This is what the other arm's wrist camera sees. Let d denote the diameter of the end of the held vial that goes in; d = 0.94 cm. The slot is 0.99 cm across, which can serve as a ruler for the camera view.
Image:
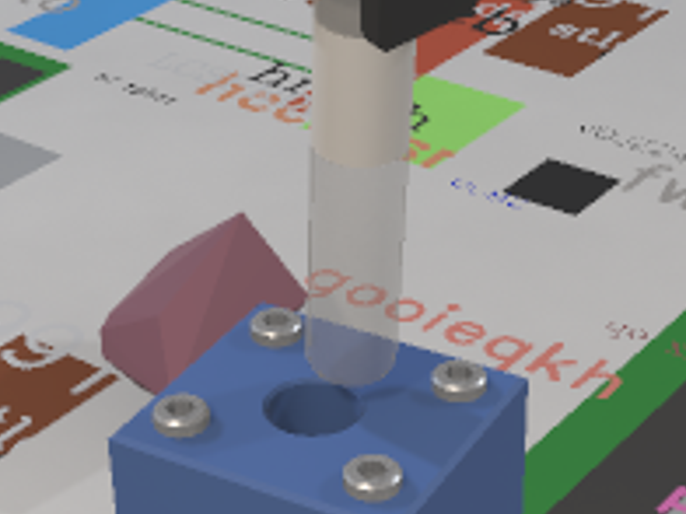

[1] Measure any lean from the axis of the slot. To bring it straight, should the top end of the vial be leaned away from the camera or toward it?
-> Lean it 6 degrees away from the camera.
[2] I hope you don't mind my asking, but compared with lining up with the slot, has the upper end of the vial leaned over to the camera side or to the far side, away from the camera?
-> Camera side
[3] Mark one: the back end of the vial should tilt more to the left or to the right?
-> left
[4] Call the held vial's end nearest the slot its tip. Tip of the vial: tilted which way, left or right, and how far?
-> 3° to the left
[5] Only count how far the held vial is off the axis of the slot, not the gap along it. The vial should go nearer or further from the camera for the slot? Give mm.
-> Nearer, 3 mm.
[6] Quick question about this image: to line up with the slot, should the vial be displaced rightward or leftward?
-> It should be displaced leftward.
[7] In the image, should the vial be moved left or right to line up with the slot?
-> Left
